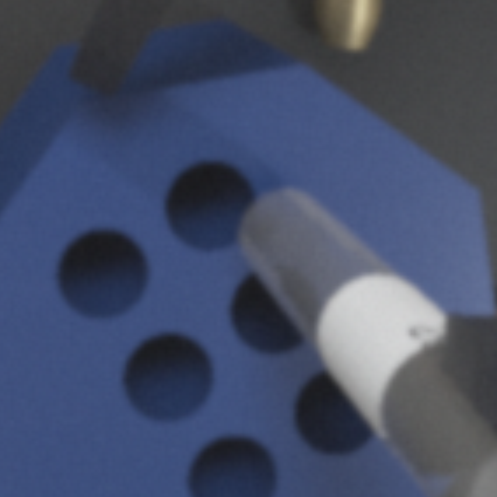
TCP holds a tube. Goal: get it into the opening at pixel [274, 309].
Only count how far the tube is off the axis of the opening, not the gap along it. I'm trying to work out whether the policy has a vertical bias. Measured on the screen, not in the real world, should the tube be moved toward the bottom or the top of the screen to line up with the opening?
Bottom
